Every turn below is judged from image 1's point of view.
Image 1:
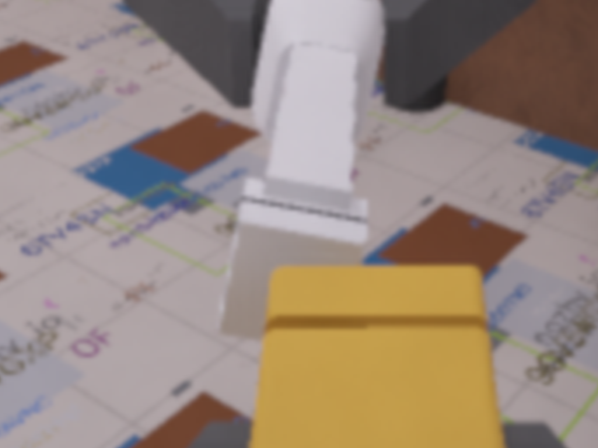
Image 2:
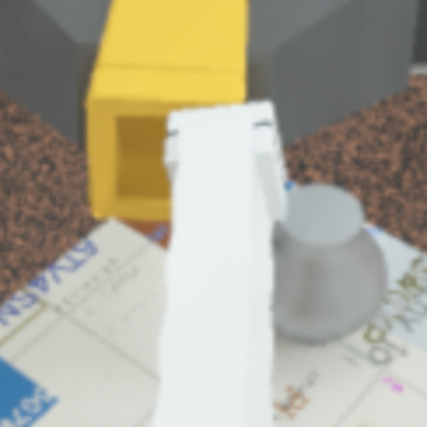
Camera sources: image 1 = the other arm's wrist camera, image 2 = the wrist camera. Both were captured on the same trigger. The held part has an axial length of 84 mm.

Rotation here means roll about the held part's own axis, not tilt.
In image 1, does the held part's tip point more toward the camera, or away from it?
Toward
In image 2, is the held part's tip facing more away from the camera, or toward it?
Away
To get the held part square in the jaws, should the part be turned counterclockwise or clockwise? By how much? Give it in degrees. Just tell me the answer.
Counterclockwise, 12°
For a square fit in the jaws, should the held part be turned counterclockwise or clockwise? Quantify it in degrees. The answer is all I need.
Counterclockwise, 12°
